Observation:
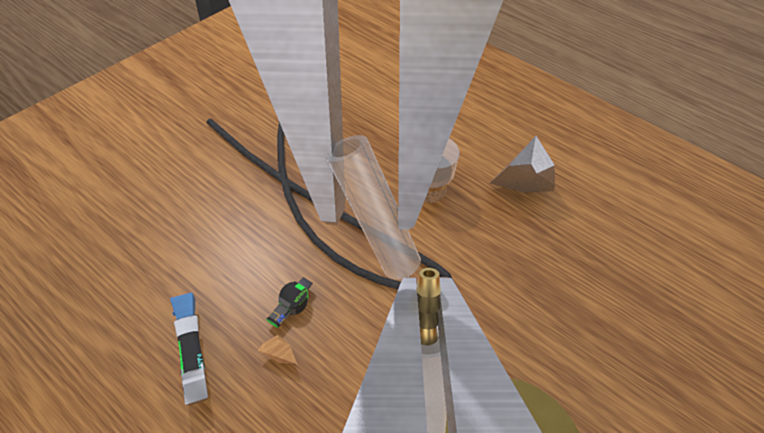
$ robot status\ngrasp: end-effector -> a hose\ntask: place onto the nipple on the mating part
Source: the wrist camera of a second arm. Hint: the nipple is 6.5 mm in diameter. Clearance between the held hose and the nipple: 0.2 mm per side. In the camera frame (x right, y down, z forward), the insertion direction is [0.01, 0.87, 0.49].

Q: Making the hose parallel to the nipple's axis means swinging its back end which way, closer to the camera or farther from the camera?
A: Farther
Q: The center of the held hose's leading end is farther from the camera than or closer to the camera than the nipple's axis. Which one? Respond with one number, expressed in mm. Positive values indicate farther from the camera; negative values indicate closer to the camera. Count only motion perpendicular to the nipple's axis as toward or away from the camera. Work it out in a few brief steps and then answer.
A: Leading end at (402,265), nipple at (429,273)
Gap along the axis ≈ 1.8 mm
Pushed straight on, it lands at (402,271)
Its miss has a component of 0.8 px farther from the camera
Scale that way ≈ 2.28 px/mm
Offset = 0.8 / 2.28 = 0.4 mm
So: 0.4
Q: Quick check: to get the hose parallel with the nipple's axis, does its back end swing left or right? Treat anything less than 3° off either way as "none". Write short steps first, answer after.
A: Leading end at (402,265)
30 mm back along its center line: (357,171)
If it were straight, that would be at (404,156)
The difference has a component of 45.2 px left
At about 4.43 px/mm, that's 45.2 / 4.43 = 10.2 mm
Its back end leans asin(10.2 / 30) = 20° that way, so its leading end points right
So: Right
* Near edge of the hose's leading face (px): (402,279)
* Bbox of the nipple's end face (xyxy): [419, 268, 439, 279]
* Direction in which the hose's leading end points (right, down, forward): [0.36, 0.75, 0.55]
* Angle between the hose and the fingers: 22°
